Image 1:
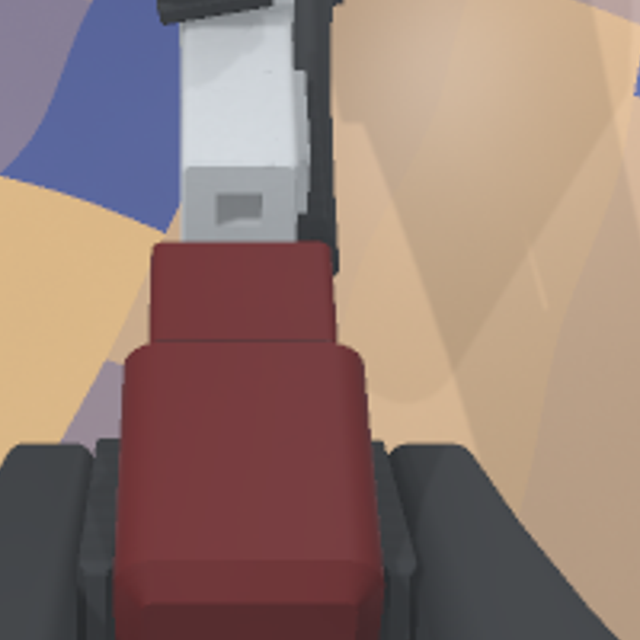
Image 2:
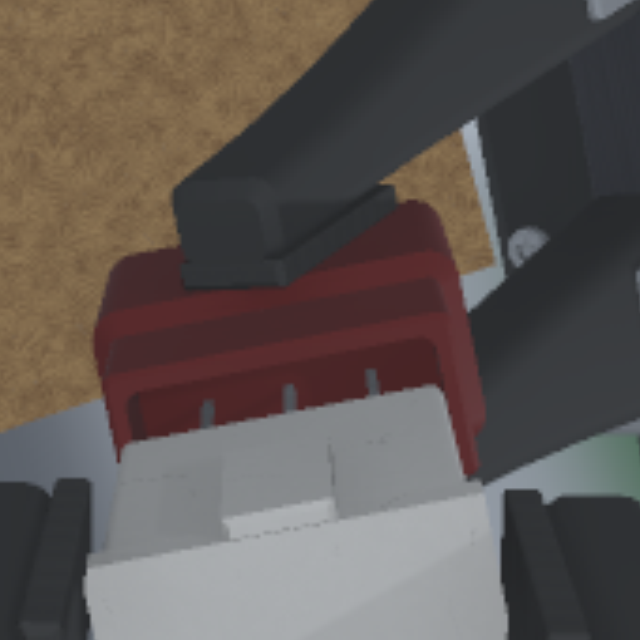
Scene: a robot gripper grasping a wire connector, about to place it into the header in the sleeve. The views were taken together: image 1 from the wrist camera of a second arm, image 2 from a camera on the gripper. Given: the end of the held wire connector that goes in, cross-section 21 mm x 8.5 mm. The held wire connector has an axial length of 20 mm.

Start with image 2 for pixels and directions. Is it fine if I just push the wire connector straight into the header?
Yes. It's lined up and straight, so push it straight in.
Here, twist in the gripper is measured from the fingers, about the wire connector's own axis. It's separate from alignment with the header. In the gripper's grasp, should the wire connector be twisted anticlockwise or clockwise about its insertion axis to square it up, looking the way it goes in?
Clockwise
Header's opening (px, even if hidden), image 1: [238, 361]
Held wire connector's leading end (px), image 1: [237, 268]
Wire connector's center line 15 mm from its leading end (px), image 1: [235, 135]
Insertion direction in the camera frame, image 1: [0.01, 0.62, -0.79]
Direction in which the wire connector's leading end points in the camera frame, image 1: [0.01, 0.62, -0.79]
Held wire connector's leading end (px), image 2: [292, 475]
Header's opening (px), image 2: [291, 427]
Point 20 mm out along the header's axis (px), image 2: [295, 544]
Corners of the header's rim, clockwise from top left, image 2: [122, 394], [433, 334], [458, 460], [150, 519]
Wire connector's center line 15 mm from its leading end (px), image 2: [295, 571]
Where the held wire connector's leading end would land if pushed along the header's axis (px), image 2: [290, 426]
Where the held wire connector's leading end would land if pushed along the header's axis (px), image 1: [239, 361]
